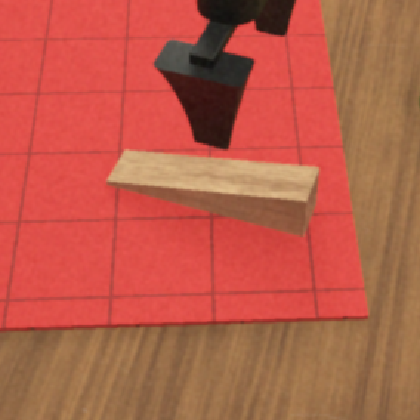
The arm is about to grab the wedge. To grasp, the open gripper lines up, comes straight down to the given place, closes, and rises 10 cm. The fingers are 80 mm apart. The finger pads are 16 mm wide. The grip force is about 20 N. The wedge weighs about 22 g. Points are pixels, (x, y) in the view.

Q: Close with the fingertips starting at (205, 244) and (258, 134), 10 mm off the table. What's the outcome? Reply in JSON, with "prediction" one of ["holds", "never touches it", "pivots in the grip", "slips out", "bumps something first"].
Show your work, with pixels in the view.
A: Way in: clear.
The fingers overlap it by 9 mm from their tips.
Width at the pads: 23 mm
Once gripped, the pads press on it head-on.
Weight: about 22 g
Center of mass: (237, 188), 2 mm horizontally from the middle of where it's gripped
The pads can hold that.
Answer: {"prediction": "holds"}
